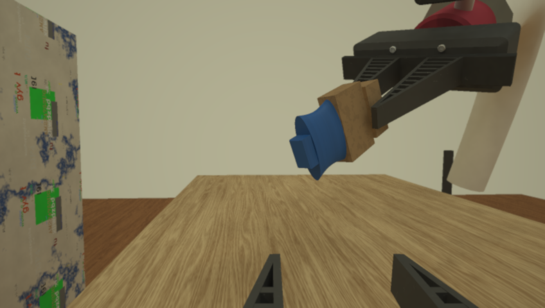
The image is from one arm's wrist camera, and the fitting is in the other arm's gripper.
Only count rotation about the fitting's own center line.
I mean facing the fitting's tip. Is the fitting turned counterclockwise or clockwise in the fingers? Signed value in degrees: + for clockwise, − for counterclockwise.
-12.2
